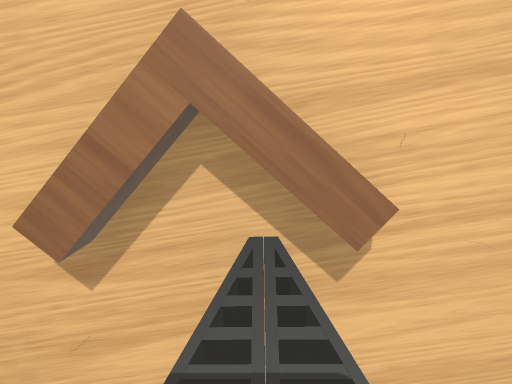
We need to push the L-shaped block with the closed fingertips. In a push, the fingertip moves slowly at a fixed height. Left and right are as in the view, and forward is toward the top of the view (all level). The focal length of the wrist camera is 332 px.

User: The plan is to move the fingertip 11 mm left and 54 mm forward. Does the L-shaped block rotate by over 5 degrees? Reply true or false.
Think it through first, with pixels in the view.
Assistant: The push goes from (263, 253) to (225, 74).
In the view, it goes mostly up.
The center of mass is at (202, 148).
The push's line passes right of the center of mass.
Pushing up, right of the center of mass, turns it counterclockwise.
Answer: true

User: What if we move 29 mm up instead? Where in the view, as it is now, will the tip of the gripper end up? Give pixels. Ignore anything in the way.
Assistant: (264, 299)
